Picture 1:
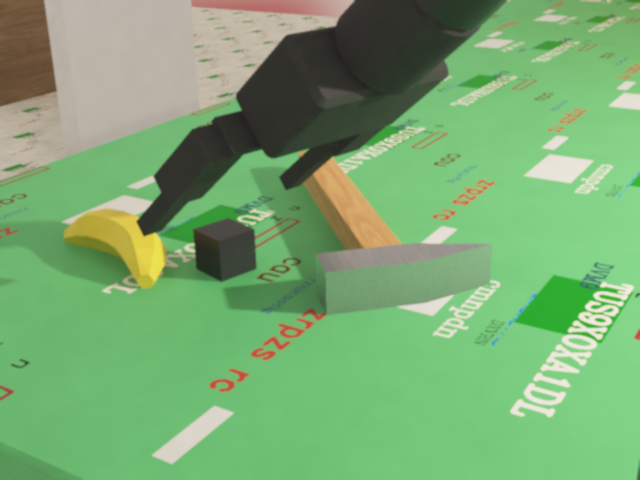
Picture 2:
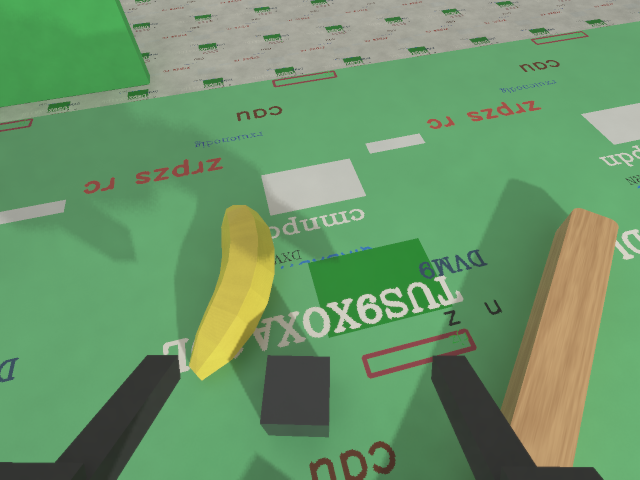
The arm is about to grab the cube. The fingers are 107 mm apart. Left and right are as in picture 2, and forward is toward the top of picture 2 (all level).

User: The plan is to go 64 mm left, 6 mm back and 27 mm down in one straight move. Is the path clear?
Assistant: No.
